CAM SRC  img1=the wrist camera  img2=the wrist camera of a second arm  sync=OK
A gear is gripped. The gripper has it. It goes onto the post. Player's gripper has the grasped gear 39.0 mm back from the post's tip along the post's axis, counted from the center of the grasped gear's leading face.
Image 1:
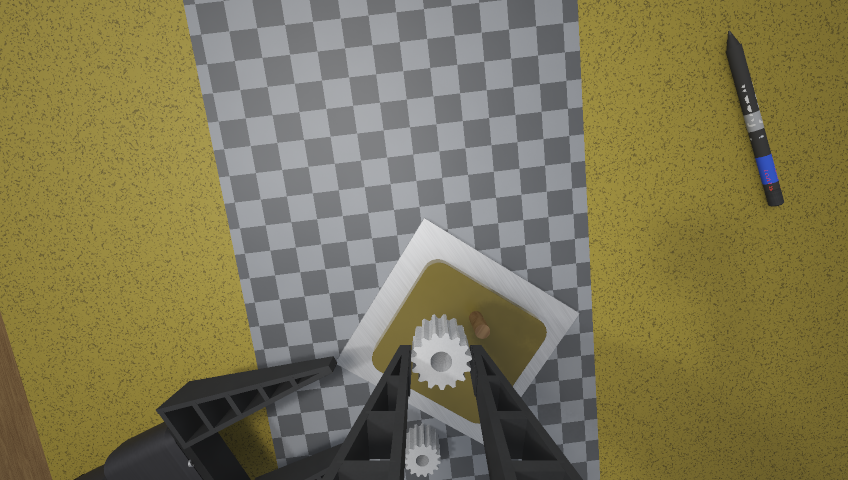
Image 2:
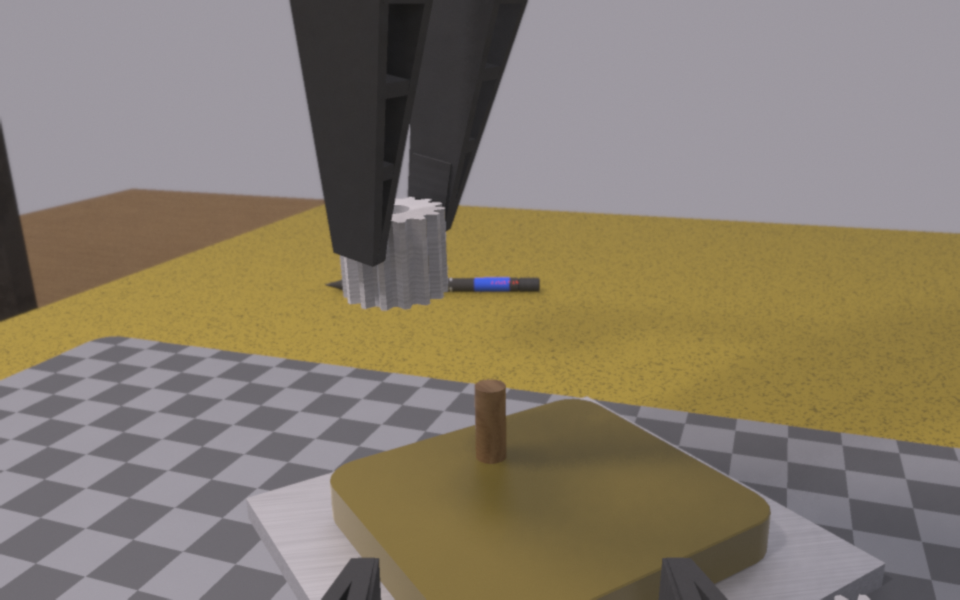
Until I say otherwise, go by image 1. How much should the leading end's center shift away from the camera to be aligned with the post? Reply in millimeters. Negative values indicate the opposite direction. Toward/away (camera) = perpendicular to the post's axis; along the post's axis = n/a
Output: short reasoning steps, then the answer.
Image 1: leading end at [439, 339], post at [482, 331]
Image 2: leading end at [396, 291], post at [490, 385]
Let g be the gap along the axis, d the offset away from image 1's camera, and s the offset to the right in image 1
s ≈ -25.8 mm
In image 1 it looks -5.7 mm out along the axis: 0.44 g + 0.89 d + 0.11 s = -5.7
In image 2 it looks 26.4 mm out along the axis: 0.91 g - 0.06 d + 0.4 s = 26.4
Solving: g = 38.9 mm, d = -22.4 mm
=> 22.4
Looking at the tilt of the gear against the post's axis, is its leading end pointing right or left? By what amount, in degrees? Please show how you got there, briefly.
Leading end at [439, 339]
20 mm back along its center line: [441, 358]
If it were straight, that would be at [442, 357]
The difference has a component of 1.8 px left
At about 2.07 px/mm, that's 1.8 / 2.07 = 0.9 mm
Its rear end leans asin(0.9 / 20) = 3° that way, so its leading end points right
=> 3 deg right
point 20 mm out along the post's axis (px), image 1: [489, 345]
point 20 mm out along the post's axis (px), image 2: [489, 326]
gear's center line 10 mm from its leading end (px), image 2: [393, 257]
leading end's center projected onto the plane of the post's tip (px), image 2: [403, 418]
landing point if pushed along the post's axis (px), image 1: [435, 313]
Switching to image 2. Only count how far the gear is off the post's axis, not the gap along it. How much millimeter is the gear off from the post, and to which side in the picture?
27.0 mm to the left
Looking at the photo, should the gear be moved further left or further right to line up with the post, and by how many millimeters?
Further right, 27.0 mm
